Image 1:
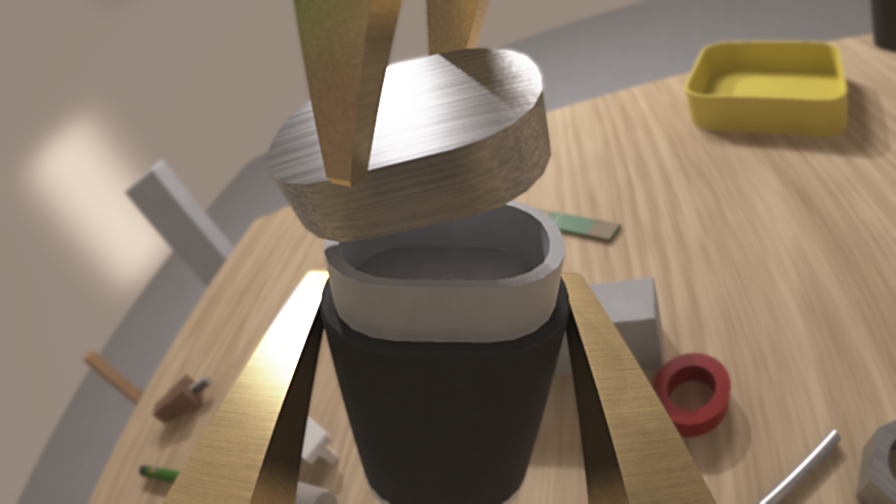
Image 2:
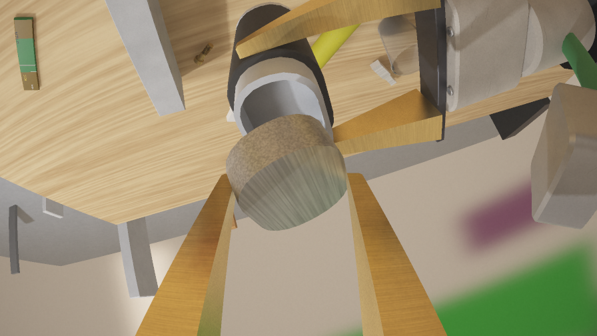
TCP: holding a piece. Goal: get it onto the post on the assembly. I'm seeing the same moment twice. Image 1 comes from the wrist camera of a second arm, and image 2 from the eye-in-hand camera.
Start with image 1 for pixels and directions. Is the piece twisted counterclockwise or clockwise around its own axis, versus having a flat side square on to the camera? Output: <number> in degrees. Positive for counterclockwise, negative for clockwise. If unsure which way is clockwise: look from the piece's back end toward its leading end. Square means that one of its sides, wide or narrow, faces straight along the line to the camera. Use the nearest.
-12
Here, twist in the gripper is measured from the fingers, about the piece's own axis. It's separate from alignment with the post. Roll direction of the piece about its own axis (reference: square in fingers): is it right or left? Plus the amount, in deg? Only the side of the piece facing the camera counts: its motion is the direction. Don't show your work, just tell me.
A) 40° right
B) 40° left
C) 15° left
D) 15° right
D
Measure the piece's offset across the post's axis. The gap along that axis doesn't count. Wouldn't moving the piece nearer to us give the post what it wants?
Yes
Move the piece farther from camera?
No
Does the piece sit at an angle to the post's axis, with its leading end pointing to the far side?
yes
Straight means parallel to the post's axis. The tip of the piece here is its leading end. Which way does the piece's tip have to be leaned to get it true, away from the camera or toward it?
Toward
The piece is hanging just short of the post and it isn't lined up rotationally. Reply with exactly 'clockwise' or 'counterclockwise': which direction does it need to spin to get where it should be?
clockwise
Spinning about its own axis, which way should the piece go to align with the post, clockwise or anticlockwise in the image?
It should go clockwise.
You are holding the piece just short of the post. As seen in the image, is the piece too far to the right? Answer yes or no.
No
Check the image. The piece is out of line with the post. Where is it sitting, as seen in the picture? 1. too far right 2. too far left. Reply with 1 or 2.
2
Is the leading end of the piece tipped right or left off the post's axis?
right
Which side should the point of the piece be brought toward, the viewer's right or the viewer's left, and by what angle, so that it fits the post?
The viewer's left, 15°
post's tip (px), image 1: (444, 234)
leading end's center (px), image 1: (418, 163)
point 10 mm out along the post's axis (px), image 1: (444, 194)
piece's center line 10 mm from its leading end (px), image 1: (404, 126)
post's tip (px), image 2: (286, 128)
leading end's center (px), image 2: (283, 165)
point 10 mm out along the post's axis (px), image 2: (288, 143)
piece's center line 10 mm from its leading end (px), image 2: (293, 184)
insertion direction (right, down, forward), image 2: [-0.12, -0.70, 0.70]
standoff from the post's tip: 15.3 mm
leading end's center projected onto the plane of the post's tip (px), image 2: (280, 141)
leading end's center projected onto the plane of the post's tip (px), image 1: (420, 224)
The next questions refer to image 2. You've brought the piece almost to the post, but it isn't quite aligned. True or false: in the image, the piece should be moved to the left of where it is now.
False
